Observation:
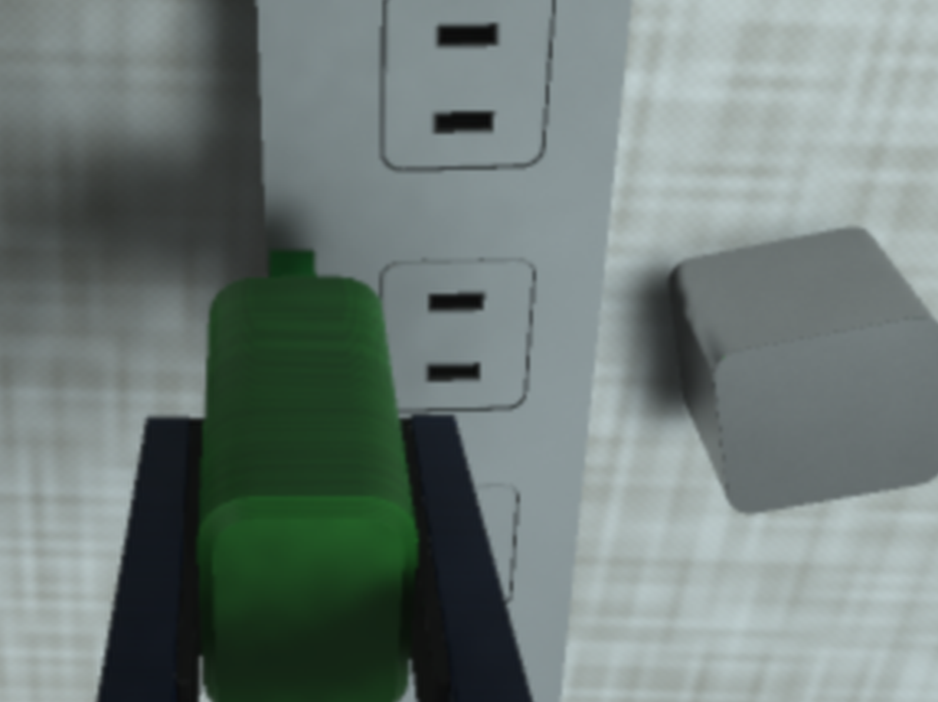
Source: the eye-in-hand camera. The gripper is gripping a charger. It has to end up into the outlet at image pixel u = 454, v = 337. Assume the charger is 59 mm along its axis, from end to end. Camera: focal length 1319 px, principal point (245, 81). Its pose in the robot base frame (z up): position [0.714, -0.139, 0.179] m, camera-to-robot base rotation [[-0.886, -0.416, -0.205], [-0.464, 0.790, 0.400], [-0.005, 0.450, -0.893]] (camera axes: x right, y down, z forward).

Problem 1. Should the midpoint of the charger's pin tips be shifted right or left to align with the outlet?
Right
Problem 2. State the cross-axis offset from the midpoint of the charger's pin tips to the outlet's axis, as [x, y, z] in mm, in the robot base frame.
[-25.5, -2.9, 0.0]
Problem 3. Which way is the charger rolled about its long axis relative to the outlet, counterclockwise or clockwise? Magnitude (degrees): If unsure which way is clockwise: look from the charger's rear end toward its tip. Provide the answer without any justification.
Clockwise, 2°
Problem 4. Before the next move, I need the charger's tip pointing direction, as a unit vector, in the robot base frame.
[-0.01, 0.01, -1.00]
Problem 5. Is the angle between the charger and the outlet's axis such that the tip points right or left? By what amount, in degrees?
0°
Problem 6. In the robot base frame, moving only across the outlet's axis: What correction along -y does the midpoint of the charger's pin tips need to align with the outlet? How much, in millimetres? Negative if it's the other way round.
2.9
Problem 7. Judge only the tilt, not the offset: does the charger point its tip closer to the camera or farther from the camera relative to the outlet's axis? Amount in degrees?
Farther, 1°
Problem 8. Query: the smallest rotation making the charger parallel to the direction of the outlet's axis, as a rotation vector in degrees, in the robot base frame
[-1, 0, 0]
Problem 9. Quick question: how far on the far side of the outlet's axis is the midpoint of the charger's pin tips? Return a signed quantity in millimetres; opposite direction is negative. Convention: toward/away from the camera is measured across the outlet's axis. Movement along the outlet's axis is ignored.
-12.8
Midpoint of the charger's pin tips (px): (291, 291)
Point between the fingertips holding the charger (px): (299, 463)
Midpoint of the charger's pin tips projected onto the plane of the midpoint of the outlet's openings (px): (291, 285)
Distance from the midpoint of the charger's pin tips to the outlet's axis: 25.7 mm
